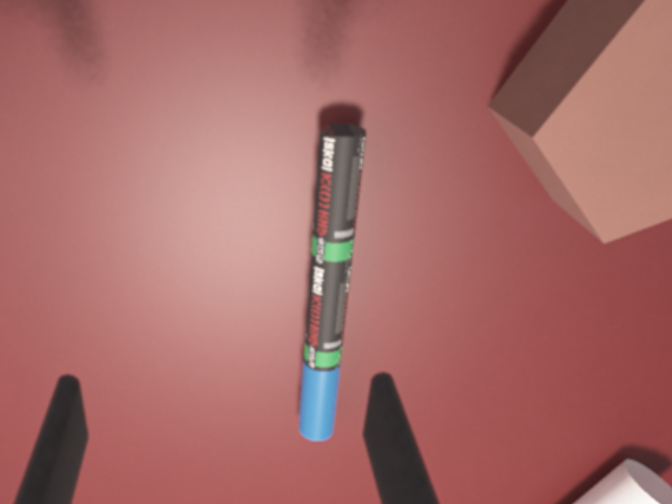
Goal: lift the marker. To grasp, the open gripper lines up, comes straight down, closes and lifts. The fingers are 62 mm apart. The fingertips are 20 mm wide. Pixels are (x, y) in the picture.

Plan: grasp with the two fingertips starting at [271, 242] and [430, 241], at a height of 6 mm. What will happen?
It's held firmly, and lifts cleanly.
